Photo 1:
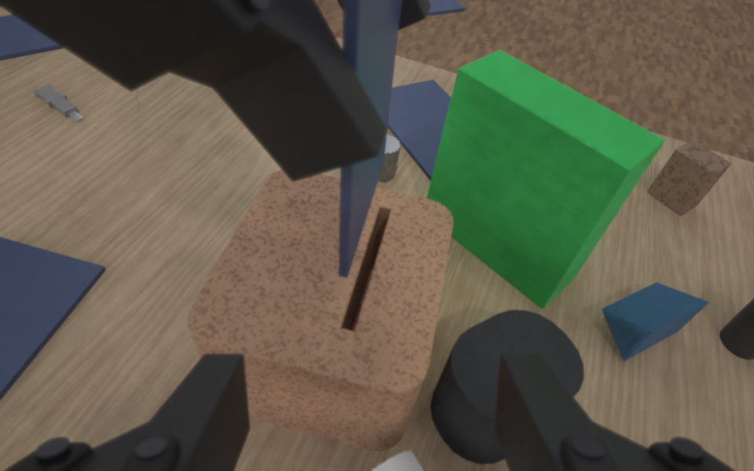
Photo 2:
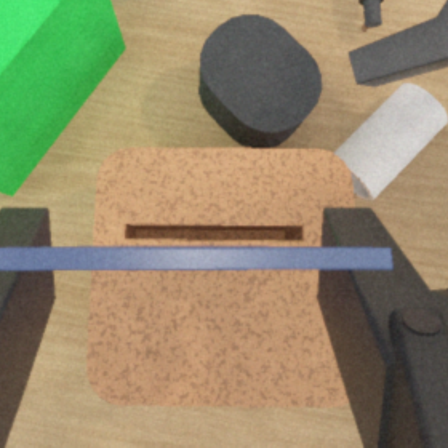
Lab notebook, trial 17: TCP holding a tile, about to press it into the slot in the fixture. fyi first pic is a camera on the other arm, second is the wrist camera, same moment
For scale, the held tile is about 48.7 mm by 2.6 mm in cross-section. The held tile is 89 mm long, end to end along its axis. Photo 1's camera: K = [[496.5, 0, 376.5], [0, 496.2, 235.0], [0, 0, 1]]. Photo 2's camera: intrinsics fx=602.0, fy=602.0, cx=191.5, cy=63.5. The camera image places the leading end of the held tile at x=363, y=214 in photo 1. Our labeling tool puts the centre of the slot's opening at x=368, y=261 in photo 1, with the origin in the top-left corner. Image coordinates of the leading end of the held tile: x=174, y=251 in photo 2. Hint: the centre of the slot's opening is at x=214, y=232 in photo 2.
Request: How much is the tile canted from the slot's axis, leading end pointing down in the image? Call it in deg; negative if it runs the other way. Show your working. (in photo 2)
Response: Leading end at x=174, y=251
50 mm back along its center line: x=183, y=253
If it were straight, that would be at x=167, y=249
The difference has a component of 4.7 px down in the image
At about 5.67 px/mm, that's 4.7 / 5.67 = 0.8 mm
Its back end leans asin(0.8 / 50) = 1° that way, so its leading end points up in the image
So: -1

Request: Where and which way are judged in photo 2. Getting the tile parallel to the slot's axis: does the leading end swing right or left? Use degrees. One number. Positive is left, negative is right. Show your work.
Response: Leading end at x=174, y=251
50 mm back along its center line: x=183, y=253
If it were straight, that would be at x=167, y=249
The difference has a component of 16.1 px right
At about 5.41 px/mm, that's 16.1 / 5.41 = 3.0 mm
Its back end leans asin(3.0 / 50) = 3° that way, so its leading end points left
So: -3

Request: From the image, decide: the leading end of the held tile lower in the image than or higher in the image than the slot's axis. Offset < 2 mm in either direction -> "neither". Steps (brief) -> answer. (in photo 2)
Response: Leading end at x=174, y=251, slot at x=214, y=232
Gap along the axis ≈ 8.6 mm
Pushed straight in, it lands at x=175, y=251
Its miss has a component of 18.9 px down in the image
Scale that way ≈ 3.74 px/mm
Offset = 18.9 / 3.74 = 5.1 mm
So: Lower

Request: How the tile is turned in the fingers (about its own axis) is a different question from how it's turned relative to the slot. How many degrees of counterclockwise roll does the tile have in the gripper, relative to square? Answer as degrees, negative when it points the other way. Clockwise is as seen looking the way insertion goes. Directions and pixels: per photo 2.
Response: 0

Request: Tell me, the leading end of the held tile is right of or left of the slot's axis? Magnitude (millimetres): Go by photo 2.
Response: Left, 10.8 mm

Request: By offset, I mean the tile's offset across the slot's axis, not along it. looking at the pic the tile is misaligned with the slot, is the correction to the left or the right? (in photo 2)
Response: to the right
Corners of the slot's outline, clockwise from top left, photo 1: x=380, y=205, x=391, y=208, x=354, y=330, x=340, y=327
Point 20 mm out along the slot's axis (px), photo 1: x=375, y=217
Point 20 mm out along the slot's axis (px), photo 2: x=217, y=229
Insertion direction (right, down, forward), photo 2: [0.00, 0.30, 0.95]
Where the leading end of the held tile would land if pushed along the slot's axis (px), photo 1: x=361, y=233
